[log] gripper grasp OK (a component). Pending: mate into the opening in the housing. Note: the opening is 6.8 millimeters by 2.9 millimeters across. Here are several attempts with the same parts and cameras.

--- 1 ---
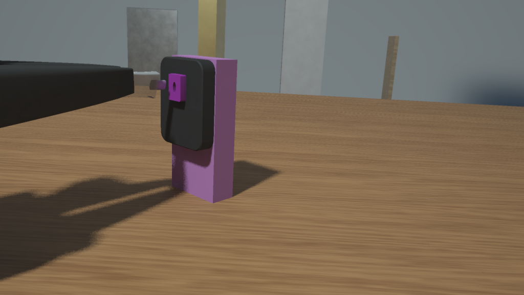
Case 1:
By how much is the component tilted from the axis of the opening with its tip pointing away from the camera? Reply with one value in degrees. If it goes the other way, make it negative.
0
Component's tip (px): x=164, y=85
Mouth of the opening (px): x=174, y=87
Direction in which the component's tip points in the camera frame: [0.67, -0.09, 0.74]

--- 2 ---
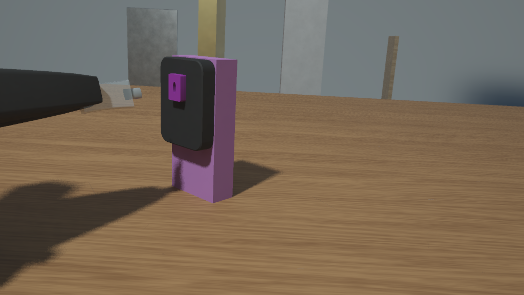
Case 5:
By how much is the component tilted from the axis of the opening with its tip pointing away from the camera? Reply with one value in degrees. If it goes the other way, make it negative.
-3
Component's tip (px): x=140, y=93
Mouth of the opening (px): x=174, y=87
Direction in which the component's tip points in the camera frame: [0.71, -0.17, 0.68]

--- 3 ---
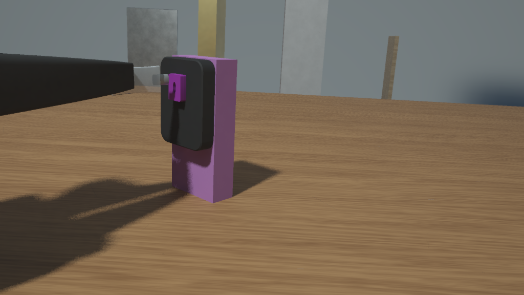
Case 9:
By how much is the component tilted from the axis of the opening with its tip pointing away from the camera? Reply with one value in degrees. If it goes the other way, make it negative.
-2
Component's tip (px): x=167, y=79
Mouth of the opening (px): x=174, y=87
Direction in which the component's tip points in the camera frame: [0.70, -0.13, 0.70]

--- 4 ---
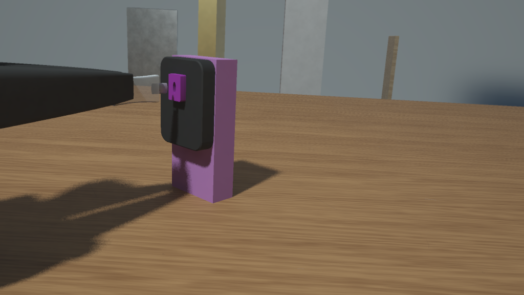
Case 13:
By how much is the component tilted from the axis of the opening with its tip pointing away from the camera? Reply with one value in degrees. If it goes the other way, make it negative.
0
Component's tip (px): x=166, y=88
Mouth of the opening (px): x=174, y=87
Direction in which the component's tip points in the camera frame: [0.67, -0.15, 0.73]

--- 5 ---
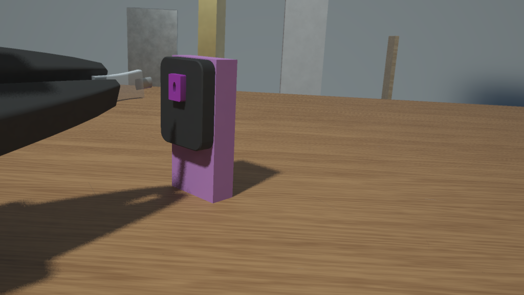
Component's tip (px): x=151, y=82
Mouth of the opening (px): x=174, y=87
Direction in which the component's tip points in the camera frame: [0.66, -0.25, 0.71]

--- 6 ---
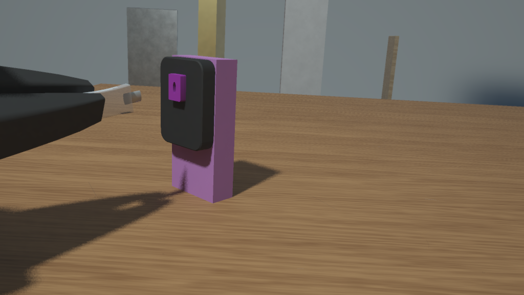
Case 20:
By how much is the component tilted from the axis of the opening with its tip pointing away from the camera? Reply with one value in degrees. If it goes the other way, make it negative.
-1
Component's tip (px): x=140, y=95
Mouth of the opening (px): x=174, y=87
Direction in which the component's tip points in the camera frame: [0.67, -0.28, 0.68]

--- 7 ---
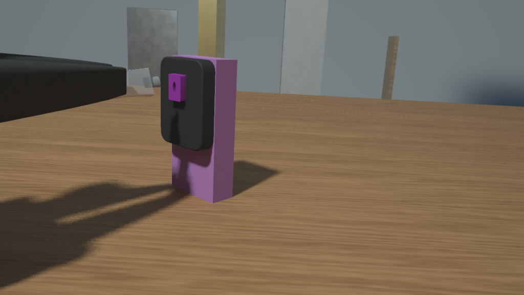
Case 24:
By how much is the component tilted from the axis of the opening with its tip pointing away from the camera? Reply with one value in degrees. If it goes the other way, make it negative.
1
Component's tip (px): x=159, y=81
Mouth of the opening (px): x=174, y=87
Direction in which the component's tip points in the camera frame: [0.65, -0.16, 0.74]

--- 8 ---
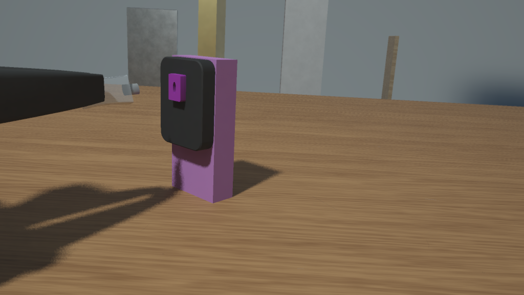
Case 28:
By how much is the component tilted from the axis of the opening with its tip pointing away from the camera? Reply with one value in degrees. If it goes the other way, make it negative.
5
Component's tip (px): x=138, y=88
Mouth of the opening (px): x=174, y=87
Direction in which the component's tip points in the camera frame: [0.60, -0.17, 0.78]
